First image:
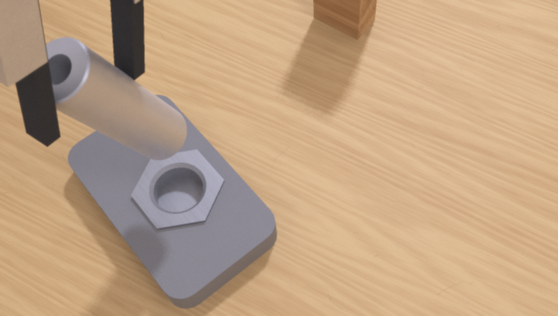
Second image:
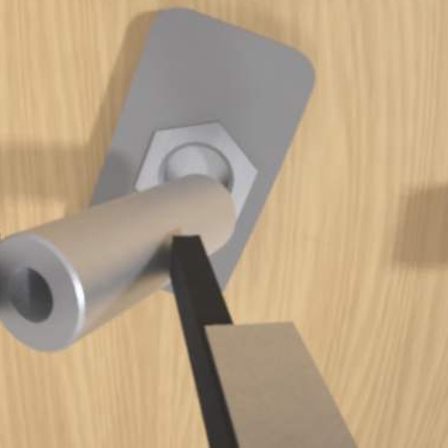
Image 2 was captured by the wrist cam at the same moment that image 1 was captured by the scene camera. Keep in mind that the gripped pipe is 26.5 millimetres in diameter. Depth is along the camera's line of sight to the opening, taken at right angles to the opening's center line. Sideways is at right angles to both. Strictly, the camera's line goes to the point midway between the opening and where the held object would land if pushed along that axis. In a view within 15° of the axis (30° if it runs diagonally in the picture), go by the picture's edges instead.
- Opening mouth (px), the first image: [177, 187]
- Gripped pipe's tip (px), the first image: [161, 133]
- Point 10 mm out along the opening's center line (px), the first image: [174, 178]
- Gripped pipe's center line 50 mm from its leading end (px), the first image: [105, 99]
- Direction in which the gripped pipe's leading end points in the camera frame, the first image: [0.30, 0.26, 0.92]
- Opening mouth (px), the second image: [195, 179]
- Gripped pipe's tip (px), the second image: [198, 213]
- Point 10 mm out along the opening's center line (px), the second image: [193, 186]
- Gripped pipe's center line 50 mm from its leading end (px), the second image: [115, 255]
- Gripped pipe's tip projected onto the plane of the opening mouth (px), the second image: [207, 175]
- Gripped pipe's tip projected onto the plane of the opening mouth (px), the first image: [179, 178]

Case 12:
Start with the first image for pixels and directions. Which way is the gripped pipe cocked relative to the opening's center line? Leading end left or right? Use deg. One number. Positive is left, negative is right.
-19

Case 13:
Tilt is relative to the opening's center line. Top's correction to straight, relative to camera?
7° away from the camera.

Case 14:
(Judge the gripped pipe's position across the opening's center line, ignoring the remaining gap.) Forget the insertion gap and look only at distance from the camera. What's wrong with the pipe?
Too far from the camera.

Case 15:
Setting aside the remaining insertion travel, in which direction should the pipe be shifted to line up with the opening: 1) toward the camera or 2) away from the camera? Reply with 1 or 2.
1

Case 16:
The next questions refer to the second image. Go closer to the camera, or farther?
Farther.

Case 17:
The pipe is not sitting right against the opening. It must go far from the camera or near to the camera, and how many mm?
Far from the camera, by 3.2 mm.
